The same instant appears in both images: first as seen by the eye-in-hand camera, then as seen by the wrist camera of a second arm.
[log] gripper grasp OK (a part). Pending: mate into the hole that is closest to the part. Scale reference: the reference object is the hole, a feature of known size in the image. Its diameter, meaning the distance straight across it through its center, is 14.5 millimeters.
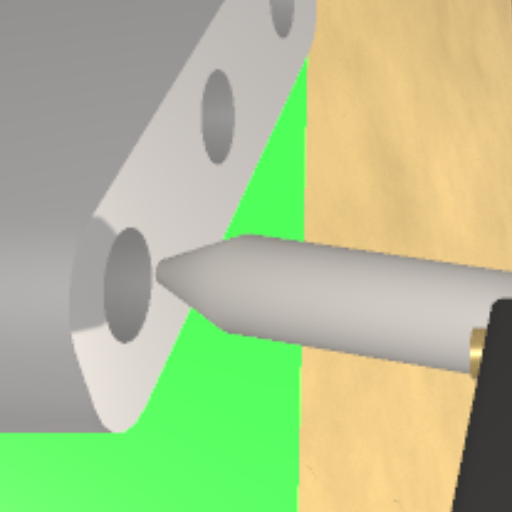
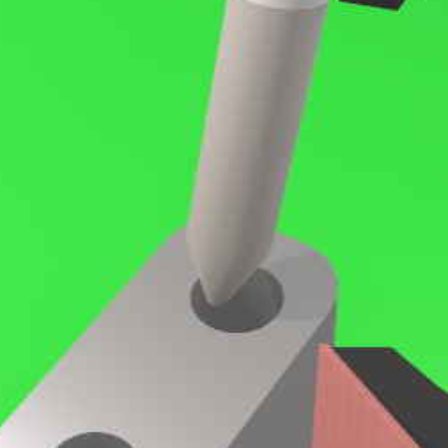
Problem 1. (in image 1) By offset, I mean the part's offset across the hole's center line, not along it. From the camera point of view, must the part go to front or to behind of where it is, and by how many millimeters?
To front, 4 mm
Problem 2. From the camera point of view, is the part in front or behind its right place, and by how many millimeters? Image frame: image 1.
Behind, 4 mm
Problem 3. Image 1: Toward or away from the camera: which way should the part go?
Toward the camera
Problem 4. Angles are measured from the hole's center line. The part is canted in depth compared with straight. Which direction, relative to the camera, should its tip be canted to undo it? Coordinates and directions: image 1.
Toward the camera
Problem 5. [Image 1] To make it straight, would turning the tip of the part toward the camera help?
Yes
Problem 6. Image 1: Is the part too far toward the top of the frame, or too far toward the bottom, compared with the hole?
Too far toward the top
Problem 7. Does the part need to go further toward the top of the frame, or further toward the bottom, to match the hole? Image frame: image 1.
Further toward the bottom
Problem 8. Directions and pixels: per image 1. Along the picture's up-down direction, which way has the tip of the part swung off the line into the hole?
Upward
